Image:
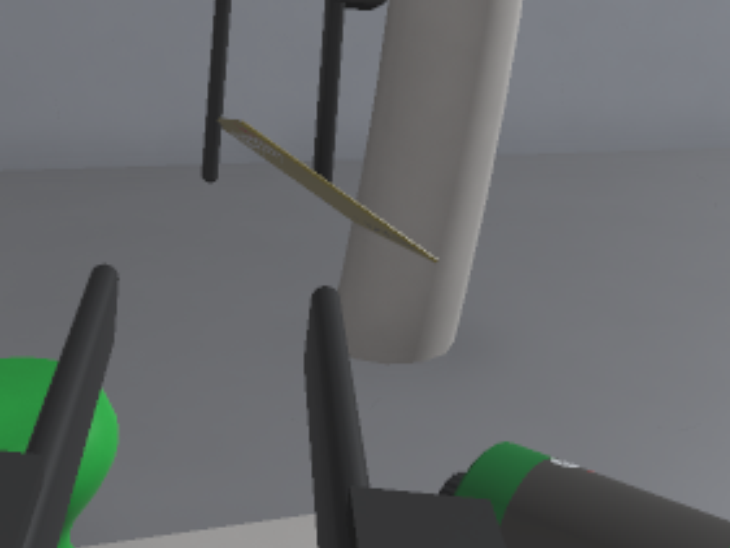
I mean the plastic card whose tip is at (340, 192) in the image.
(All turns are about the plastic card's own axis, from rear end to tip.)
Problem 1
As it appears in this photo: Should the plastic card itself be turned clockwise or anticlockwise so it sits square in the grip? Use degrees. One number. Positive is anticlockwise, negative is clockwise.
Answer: 31
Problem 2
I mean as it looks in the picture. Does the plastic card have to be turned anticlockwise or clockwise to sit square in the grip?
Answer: anticlockwise
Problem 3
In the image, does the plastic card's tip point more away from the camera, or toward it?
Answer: toward
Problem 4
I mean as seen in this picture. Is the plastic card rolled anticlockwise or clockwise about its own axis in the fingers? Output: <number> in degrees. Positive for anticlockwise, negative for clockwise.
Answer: -31
